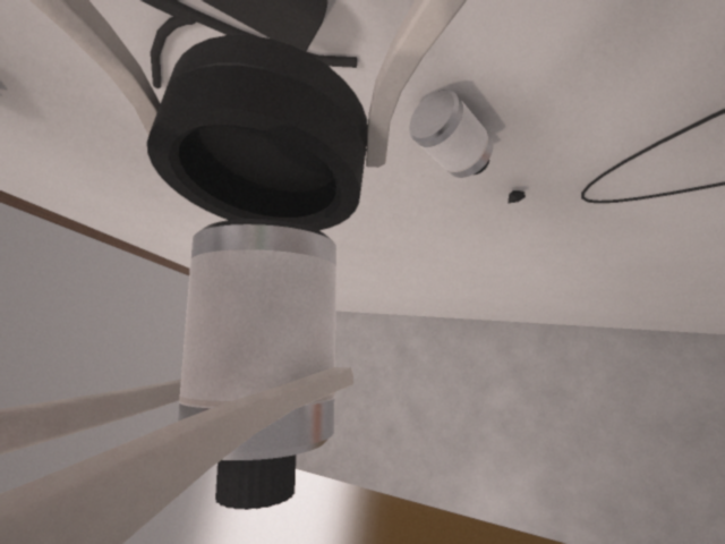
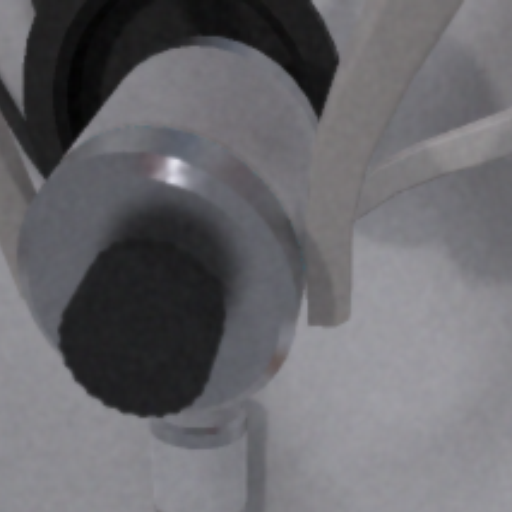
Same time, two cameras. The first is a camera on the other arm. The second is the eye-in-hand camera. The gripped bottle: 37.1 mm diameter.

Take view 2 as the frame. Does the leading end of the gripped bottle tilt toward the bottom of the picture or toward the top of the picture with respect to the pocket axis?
up
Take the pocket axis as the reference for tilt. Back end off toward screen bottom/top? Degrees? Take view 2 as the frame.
Toward screen bottom, 12°
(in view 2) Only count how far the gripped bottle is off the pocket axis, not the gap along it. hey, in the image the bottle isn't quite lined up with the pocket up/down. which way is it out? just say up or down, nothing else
down
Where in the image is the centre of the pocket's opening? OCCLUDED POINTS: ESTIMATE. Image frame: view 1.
(258,184)
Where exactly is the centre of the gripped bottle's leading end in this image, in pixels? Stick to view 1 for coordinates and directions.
(267,238)
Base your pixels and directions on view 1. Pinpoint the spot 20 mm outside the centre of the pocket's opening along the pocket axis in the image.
(244,244)
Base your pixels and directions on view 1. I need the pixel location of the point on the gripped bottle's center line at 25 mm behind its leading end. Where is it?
(263,332)
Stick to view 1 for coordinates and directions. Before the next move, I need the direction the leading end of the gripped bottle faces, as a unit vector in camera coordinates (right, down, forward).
[0.00, -0.98, 0.18]
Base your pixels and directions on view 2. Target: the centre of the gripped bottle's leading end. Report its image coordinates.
(222,156)
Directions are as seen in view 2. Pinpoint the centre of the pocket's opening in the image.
(187,126)
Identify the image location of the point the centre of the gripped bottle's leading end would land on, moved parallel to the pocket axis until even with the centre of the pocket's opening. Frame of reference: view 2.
(234,139)
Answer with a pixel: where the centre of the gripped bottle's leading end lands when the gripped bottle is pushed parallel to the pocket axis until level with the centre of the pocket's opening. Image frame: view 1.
(280,177)
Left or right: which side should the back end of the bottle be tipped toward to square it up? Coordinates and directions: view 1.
Left
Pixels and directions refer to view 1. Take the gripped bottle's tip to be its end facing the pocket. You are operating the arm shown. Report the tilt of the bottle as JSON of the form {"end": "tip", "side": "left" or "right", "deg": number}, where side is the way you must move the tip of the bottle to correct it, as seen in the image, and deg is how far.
{"end": "tip", "side": "right", "deg": 9}
